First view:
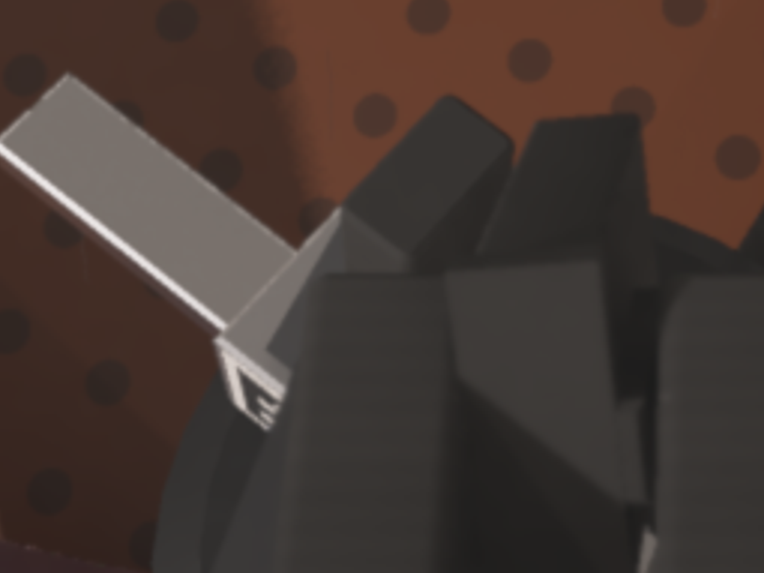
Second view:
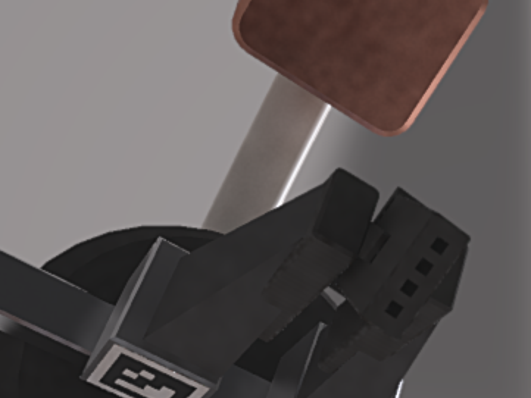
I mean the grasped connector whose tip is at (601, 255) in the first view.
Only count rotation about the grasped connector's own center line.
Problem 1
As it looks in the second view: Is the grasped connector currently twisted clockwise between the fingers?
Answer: yes

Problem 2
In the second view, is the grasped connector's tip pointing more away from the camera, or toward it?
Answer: toward

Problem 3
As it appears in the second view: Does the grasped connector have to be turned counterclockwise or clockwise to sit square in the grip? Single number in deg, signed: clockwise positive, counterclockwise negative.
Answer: -5.2
